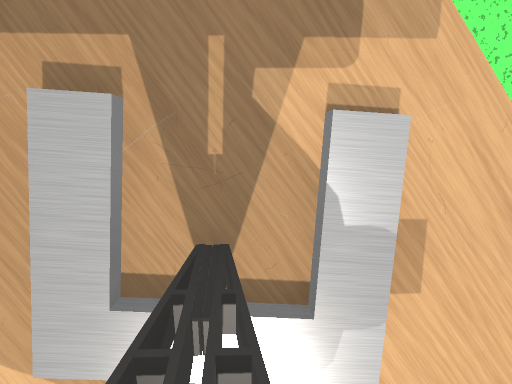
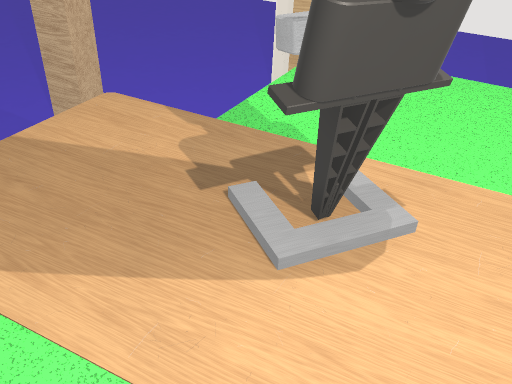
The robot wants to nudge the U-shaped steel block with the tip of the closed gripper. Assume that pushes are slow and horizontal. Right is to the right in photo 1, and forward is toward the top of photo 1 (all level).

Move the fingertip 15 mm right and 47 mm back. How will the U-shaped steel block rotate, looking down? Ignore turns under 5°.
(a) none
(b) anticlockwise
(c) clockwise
a
